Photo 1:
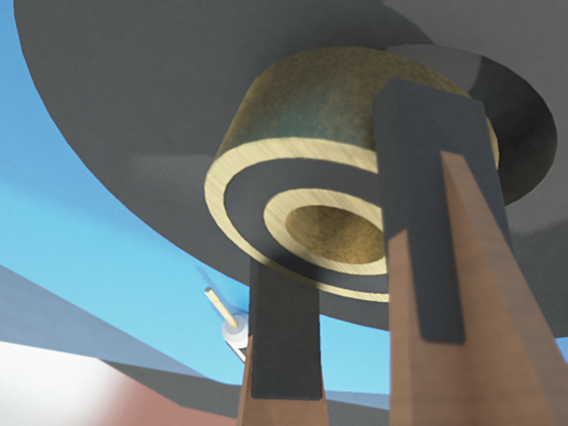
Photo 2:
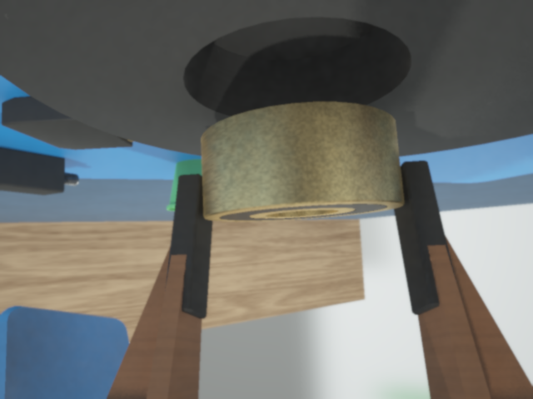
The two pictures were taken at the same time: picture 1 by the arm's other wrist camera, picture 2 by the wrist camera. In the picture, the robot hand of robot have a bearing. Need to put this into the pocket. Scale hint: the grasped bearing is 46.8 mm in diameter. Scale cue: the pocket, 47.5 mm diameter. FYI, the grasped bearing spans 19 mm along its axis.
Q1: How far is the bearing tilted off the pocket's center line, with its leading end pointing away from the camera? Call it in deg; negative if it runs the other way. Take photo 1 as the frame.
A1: -1
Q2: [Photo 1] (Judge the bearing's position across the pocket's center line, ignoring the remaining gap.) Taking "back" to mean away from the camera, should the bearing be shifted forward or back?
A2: back
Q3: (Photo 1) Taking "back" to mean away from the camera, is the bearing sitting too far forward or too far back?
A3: too far forward
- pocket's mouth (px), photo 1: (421, 146)
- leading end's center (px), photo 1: (361, 152)
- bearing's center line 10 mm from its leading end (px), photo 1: (348, 195)
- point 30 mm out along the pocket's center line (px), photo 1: (391, 278)
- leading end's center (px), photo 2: (296, 139)
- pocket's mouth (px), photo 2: (294, 85)
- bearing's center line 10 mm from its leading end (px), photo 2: (299, 179)
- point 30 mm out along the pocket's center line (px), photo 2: (301, 222)
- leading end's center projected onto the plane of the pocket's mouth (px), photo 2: (294, 105)
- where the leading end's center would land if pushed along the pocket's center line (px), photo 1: (372, 118)
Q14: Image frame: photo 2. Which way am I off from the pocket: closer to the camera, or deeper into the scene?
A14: Deeper into the scene.
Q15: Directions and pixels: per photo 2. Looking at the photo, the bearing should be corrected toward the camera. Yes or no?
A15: Yes
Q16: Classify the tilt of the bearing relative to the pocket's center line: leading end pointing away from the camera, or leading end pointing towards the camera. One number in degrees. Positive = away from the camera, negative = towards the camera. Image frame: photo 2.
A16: 0
